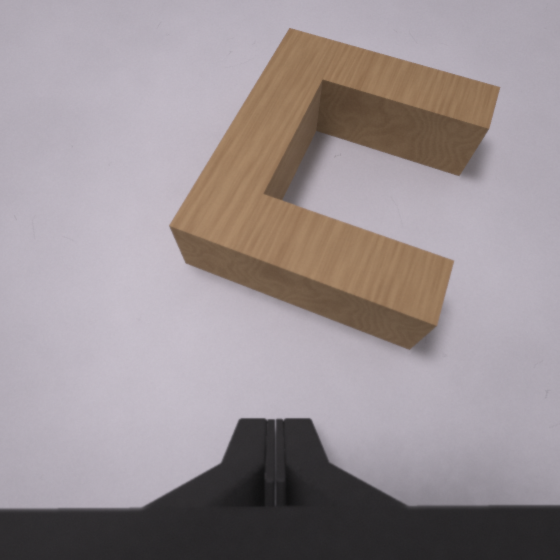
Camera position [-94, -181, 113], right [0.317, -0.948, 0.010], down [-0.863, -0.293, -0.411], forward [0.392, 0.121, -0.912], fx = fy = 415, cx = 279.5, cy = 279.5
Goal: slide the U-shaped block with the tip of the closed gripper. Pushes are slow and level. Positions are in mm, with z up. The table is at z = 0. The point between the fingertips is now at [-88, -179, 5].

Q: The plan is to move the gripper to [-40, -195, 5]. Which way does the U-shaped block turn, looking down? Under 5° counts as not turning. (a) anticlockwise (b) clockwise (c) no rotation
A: a
